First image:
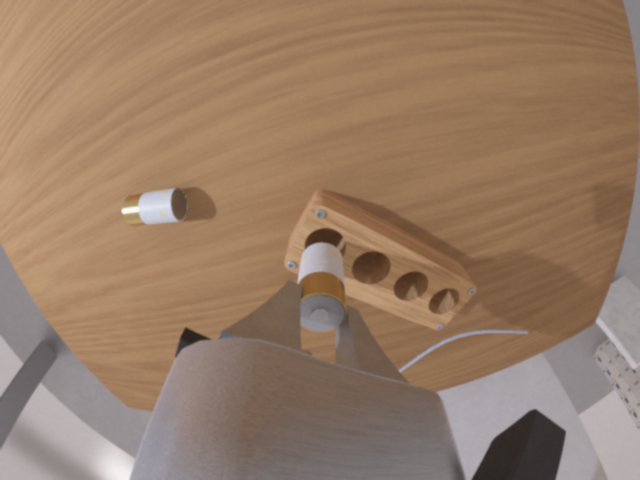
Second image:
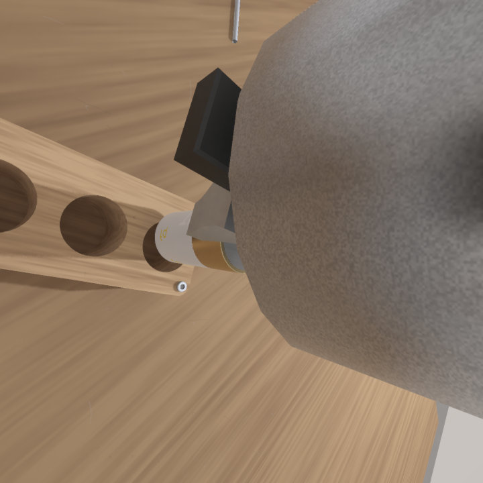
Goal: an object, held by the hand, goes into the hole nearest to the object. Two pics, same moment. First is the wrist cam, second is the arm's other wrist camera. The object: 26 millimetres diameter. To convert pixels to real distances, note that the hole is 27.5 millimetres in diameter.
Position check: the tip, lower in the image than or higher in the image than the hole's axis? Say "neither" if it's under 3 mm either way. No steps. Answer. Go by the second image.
Higher

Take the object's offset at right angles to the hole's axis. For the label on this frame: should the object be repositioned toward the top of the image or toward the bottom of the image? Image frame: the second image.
Bottom

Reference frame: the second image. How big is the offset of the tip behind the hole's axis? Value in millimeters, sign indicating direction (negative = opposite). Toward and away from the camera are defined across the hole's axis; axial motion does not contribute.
0.8

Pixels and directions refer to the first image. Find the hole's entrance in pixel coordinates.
(325, 247)

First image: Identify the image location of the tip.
(322, 260)

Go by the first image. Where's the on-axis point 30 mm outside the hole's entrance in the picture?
(325, 273)

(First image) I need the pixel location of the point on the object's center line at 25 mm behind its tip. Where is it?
(321, 283)

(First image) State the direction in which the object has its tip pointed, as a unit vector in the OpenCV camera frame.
[0.03, -0.45, 0.89]

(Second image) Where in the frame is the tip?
(178, 237)

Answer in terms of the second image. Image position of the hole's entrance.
(167, 246)

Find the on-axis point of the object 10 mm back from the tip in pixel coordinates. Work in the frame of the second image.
(189, 237)

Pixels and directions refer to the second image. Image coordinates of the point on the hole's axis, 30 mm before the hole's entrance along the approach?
(199, 248)

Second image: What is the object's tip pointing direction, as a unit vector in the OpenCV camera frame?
[-0.69, -0.03, 0.72]

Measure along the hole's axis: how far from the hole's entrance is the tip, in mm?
9.3 mm

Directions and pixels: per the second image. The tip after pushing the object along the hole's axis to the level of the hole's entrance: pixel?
(169, 237)

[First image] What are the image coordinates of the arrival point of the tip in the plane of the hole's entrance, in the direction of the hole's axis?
(322, 253)
